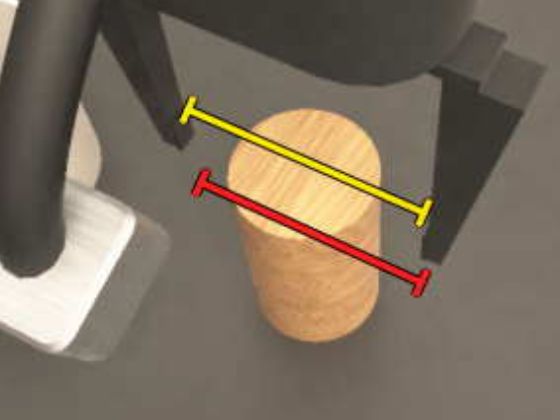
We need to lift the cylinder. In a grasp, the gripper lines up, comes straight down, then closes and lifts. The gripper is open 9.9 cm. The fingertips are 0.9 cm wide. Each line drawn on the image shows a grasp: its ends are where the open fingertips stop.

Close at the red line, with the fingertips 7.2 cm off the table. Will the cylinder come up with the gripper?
Yes.
